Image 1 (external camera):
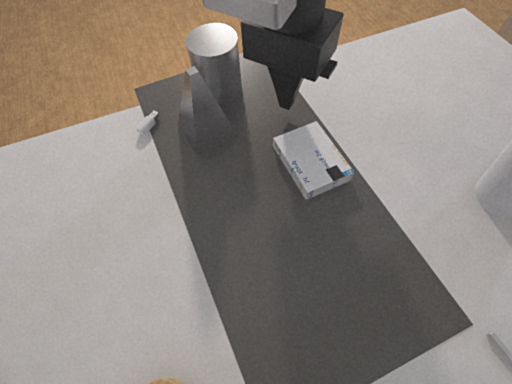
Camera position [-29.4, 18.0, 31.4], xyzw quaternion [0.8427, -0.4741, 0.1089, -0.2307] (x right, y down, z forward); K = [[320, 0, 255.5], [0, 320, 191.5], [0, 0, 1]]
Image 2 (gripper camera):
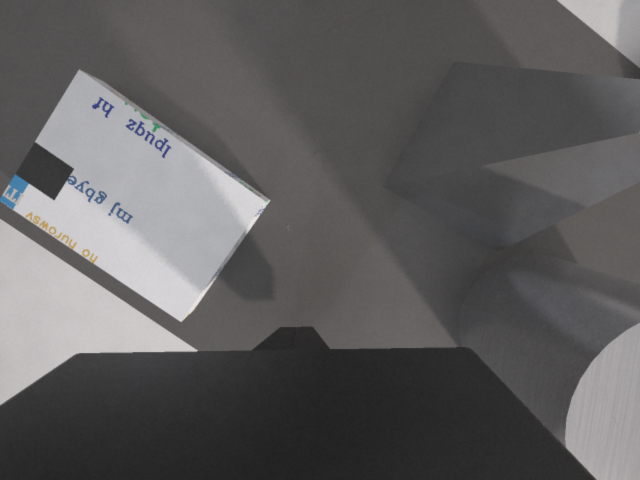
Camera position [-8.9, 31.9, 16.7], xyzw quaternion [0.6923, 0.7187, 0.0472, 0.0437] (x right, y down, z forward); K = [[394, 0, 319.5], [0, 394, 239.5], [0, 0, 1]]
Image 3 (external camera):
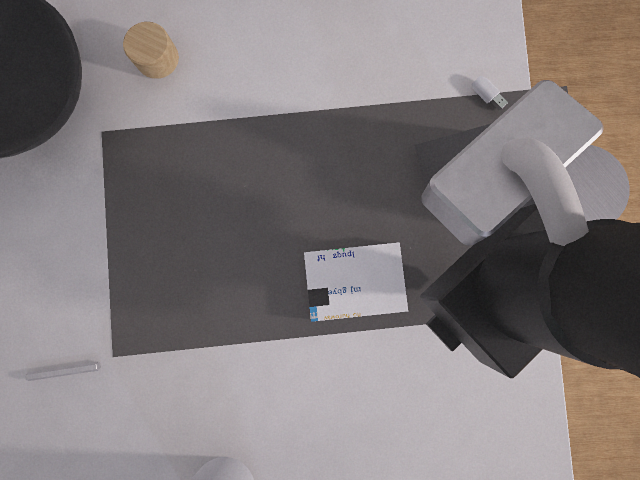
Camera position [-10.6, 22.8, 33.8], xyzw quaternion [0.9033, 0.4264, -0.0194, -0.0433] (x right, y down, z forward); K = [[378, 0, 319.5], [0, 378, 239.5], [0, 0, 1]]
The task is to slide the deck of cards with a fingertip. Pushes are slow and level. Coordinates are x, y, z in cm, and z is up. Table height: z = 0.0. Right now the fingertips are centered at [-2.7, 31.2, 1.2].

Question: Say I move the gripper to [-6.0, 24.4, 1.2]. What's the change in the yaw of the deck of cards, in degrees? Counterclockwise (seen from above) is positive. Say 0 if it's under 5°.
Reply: -28

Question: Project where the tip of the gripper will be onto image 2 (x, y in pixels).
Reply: [127, 255]

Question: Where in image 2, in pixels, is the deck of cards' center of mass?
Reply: [141, 200]

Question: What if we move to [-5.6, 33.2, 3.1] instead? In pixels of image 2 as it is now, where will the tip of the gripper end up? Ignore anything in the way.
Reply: [350, 286]

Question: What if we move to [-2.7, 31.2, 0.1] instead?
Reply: [297, 331]

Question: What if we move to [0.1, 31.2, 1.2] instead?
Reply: [294, 405]
